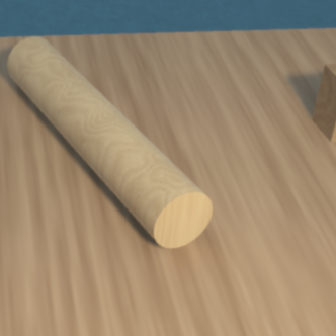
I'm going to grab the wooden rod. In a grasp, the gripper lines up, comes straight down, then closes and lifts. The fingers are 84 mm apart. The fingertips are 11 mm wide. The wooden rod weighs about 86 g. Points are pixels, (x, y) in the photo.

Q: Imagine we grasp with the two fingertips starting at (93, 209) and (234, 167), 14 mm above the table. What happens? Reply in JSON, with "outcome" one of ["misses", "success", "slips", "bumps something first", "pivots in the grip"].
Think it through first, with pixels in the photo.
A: Way in: clear.
The fingers overlap it by 18 mm from their tips.
Width at the pads: 31 mm
Once gripped, the pads press on it head-on.
Weight: about 86 g
Center of mass: (95, 129), 62 mm horizontally from the middle of where it's gripped
The pads can hold that.
Answer: {"outcome": "success"}
